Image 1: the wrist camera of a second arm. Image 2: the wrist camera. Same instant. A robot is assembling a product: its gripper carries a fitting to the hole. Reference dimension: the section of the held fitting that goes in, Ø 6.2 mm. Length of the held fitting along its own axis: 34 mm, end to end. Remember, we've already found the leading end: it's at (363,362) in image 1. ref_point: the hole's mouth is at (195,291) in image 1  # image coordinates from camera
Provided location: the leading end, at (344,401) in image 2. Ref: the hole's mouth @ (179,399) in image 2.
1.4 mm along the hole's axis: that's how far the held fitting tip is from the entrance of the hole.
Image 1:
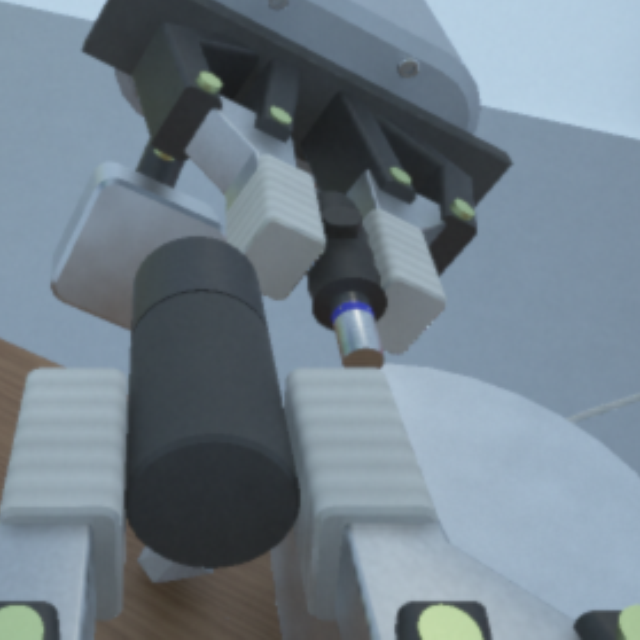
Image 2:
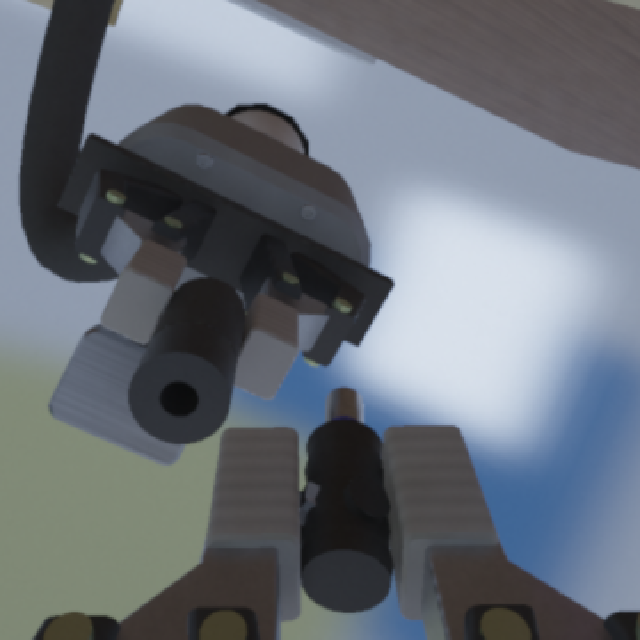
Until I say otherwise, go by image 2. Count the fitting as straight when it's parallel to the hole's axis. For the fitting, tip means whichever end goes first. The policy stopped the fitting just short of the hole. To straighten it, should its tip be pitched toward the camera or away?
Its tip should be pitched away from the camera.
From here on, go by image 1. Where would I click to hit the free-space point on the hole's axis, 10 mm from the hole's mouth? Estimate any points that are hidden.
(193,252)
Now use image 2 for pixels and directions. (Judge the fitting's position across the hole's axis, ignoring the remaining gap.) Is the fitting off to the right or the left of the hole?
It's off to the right.
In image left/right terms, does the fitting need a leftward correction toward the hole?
Yes
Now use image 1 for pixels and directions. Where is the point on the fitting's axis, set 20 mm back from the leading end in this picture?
(339,267)
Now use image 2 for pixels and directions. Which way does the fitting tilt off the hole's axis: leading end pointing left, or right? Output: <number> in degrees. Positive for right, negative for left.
3
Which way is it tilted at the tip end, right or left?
right
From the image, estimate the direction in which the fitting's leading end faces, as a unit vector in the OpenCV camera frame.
[0.08, -0.39, 0.92]
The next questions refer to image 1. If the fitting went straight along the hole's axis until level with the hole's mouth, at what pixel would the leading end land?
(366,368)
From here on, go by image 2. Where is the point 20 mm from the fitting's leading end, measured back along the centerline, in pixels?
(345,494)
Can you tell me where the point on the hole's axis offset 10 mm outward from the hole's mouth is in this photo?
(168,433)
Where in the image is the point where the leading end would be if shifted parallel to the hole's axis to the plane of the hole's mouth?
(343,396)
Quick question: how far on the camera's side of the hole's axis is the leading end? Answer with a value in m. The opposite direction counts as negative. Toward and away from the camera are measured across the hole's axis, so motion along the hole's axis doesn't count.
0.0032
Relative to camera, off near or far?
Near
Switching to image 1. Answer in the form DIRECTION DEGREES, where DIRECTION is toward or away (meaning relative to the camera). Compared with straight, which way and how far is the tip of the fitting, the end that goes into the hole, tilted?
away 9
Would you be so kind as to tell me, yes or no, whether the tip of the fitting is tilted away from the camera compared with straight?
Yes
